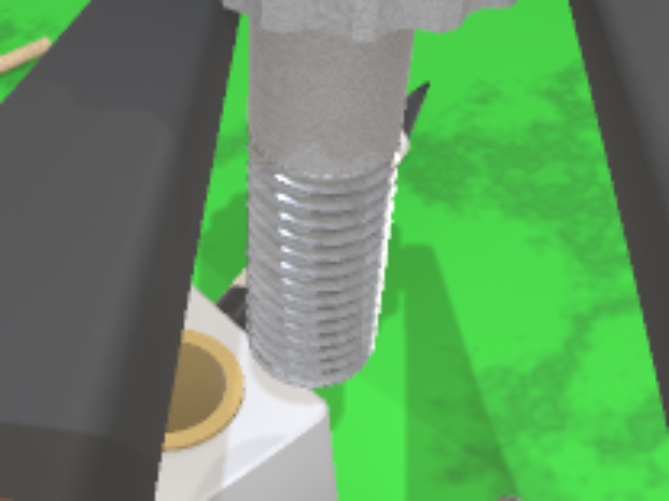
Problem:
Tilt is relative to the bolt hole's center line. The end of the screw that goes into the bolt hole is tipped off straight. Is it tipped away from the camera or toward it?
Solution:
away
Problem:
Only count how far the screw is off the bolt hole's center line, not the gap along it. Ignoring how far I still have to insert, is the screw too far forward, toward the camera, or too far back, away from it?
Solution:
It's too far forward.
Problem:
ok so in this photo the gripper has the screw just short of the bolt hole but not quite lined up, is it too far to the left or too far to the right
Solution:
too far to the right
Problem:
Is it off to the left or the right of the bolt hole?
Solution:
right
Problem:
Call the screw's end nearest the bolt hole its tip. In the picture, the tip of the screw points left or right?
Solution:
left
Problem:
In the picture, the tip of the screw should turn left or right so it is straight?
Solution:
right
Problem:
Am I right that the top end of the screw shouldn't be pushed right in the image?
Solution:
Yes
